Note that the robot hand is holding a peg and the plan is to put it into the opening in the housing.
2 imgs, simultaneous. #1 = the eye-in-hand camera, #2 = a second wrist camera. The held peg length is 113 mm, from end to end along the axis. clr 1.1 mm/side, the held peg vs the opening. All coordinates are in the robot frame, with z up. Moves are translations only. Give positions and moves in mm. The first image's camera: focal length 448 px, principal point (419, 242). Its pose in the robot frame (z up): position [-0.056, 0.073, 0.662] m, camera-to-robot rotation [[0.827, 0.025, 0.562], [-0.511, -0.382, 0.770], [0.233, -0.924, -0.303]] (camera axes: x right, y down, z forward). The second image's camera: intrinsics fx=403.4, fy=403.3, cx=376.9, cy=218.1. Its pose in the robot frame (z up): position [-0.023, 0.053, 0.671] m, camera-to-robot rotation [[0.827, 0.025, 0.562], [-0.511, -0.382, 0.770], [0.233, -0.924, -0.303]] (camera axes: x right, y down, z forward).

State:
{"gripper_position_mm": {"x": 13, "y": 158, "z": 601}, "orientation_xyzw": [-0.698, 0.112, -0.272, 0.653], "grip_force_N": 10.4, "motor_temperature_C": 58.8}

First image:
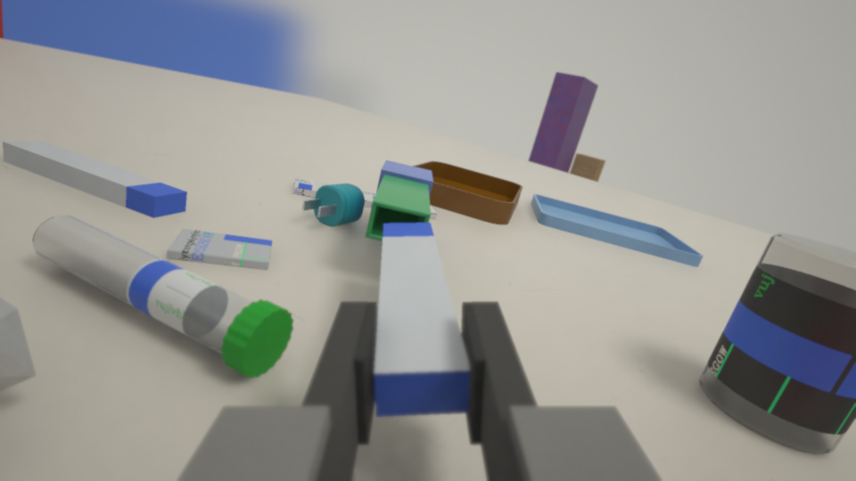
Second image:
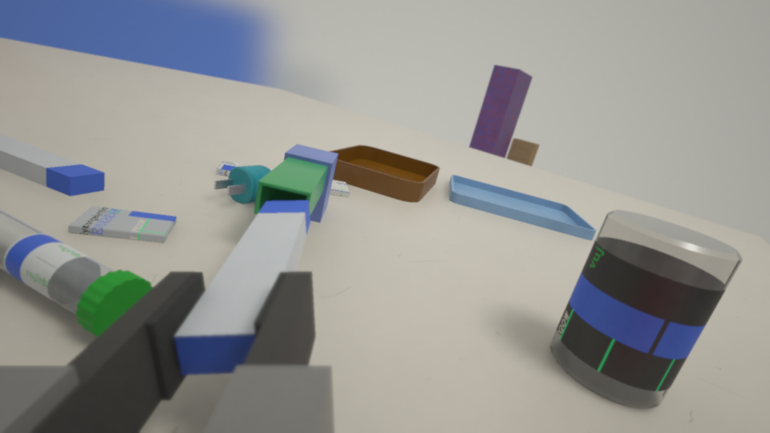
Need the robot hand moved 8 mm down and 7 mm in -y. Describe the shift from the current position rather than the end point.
{"x": 0, "y": -7, "z": -8}
